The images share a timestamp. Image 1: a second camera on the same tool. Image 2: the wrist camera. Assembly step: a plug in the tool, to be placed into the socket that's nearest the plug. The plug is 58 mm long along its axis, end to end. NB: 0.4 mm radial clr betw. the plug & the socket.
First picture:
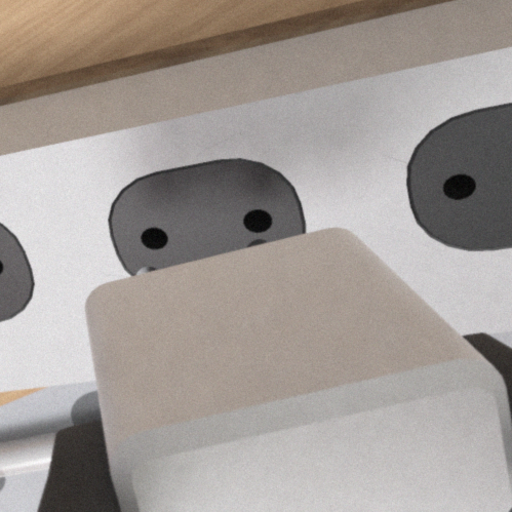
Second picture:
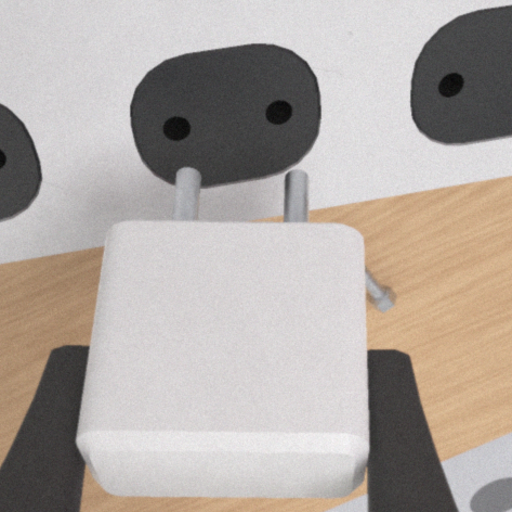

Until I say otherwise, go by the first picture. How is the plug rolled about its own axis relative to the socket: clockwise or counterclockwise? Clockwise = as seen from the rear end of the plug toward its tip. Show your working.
Across its tip, its midline runs from [136, 280] to [270, 247]
Matched to the socket, that would run from [136, 282] to [269, 244]
So it's rolled about 2° clockwise
Answer: Clockwise
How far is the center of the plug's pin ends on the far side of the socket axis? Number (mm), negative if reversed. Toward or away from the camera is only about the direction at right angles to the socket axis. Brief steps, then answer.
The first picture: tip at [202, 263], socket at [205, 230]
The second picture: tip at [243, 175], socket at [228, 120]
Let g be the gap along the axis, d the offset away from the first picture's camera, and s the offset to the right in the first picture
s ≈ -0.6 mm
In the first picture it looks 5.6 mm out along the axis: 0.56 g + 0.83 d = 5.6
In the second picture it looks 9.4 mm out along the axis: 0.55 g - 0.79 d - 0.26 s = 9.4
Solving: g = 13.5 mm, d = -2.3 mm
Answer: -2.3
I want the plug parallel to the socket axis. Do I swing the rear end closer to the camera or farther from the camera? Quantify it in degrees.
12° farther
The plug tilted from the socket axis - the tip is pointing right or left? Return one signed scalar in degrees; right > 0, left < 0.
-11
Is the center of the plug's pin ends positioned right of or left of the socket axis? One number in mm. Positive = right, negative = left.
-0.6
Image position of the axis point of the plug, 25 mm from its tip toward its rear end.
[240, 335]
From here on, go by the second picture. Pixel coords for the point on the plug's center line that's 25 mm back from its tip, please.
[236, 290]
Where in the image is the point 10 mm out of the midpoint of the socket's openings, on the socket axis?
[237, 152]
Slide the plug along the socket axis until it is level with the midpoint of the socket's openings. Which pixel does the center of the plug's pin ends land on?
[230, 131]
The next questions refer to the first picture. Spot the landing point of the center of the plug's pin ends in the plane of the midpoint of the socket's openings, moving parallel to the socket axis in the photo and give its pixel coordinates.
[201, 219]
